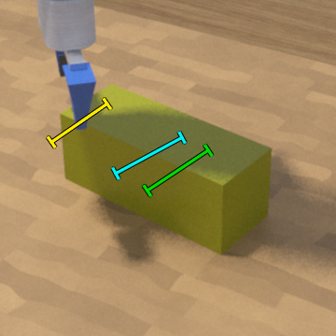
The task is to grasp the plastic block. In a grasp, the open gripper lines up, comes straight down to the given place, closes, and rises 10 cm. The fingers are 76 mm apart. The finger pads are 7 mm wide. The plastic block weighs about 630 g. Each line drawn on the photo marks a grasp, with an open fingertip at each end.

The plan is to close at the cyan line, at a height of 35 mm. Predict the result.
It's held firmly, and lifts cleanly.
